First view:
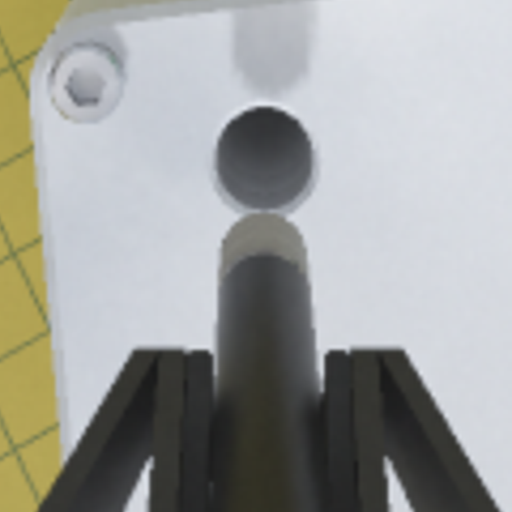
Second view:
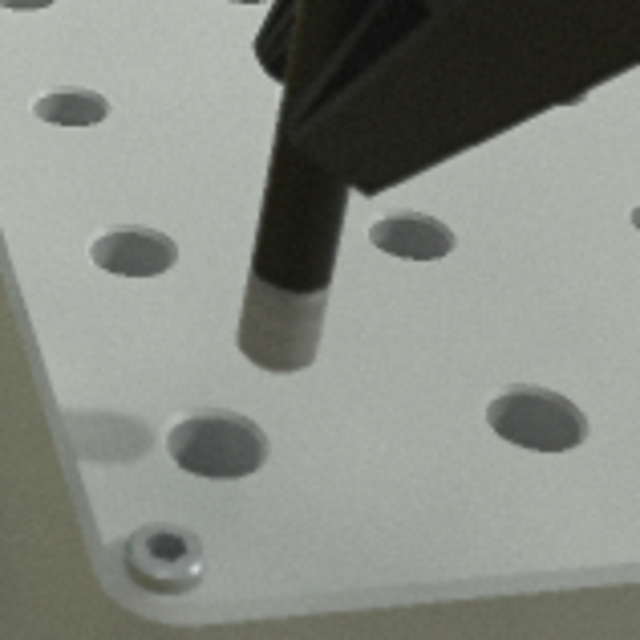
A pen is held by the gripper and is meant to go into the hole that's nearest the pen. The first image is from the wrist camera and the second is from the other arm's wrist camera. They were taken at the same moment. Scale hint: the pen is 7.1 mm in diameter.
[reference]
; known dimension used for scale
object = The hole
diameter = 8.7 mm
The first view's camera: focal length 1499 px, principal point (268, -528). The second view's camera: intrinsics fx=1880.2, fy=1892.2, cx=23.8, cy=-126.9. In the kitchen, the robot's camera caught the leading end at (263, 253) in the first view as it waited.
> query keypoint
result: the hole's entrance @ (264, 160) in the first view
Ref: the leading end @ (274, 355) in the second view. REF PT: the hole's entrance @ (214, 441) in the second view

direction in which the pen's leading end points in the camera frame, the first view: [-0.02, 0.09, 1.00]
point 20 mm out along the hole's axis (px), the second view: (237, 249)
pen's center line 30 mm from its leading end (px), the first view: (269, 463)
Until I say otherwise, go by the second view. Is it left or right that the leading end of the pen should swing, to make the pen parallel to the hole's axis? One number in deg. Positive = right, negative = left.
3
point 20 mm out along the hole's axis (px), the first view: (264, 242)
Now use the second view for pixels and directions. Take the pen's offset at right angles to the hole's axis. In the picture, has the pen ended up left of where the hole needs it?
No
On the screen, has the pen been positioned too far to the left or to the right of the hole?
It has been positioned too far to the right.
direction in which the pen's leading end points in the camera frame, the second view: [-0.12, 0.93, 0.35]
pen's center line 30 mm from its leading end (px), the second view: (334, 47)
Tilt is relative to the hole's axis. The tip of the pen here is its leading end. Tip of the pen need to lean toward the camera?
No
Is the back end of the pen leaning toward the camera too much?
No
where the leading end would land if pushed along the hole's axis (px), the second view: (263, 442)
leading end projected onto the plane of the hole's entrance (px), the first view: (263, 214)
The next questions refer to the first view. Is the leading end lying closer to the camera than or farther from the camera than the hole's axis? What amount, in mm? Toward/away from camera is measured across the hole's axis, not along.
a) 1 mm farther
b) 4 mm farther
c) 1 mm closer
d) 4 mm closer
b
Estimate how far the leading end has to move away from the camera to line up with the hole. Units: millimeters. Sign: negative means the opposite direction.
-4
